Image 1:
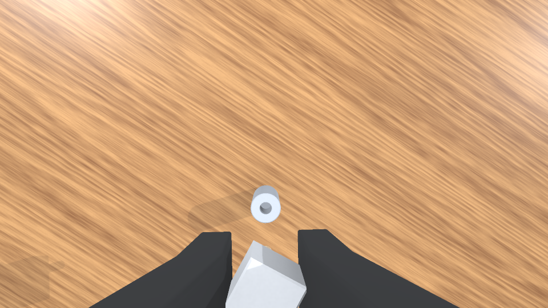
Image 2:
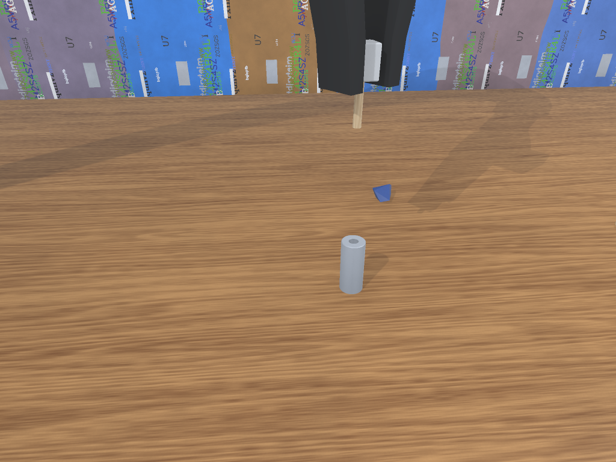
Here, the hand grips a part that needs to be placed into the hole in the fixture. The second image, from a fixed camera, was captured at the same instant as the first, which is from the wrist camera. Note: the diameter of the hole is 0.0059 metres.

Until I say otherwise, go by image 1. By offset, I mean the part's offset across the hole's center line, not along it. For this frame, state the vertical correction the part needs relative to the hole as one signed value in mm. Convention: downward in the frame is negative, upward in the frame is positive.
+2.4 mm
